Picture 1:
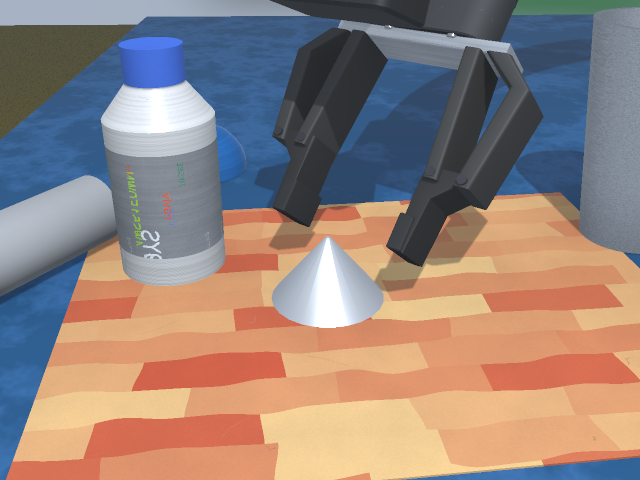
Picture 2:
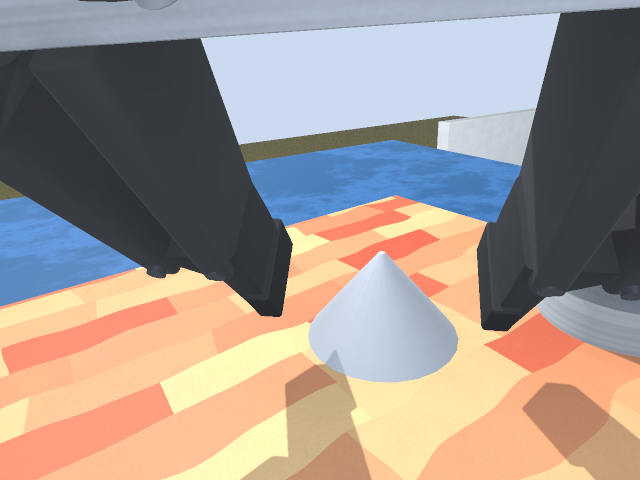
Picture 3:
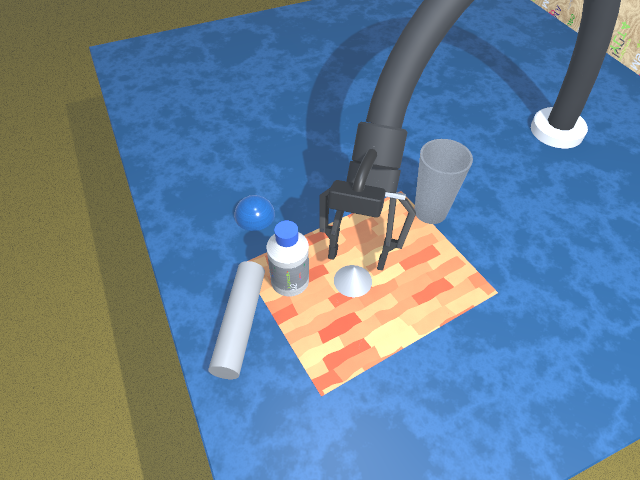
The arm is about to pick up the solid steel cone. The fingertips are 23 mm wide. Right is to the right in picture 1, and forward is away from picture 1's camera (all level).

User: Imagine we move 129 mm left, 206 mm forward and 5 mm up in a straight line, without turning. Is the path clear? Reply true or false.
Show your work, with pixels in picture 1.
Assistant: Path of the gripper's tip: (344, 236) to (155, 101)
Height above the table: 27 mm to 32 mm
After 124 mm, a finger hits the dome at (200, 147).
Answer: false
